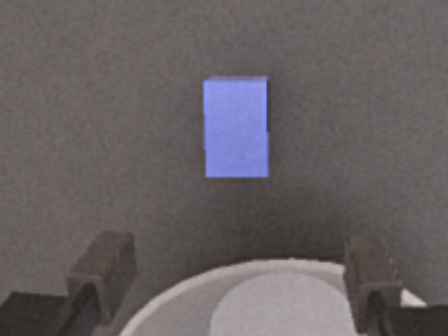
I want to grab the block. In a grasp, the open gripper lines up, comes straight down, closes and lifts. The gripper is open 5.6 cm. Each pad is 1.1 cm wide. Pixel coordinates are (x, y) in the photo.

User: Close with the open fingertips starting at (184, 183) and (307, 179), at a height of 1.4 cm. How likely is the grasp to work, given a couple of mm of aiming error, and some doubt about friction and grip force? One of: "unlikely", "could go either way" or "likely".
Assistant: could go either way
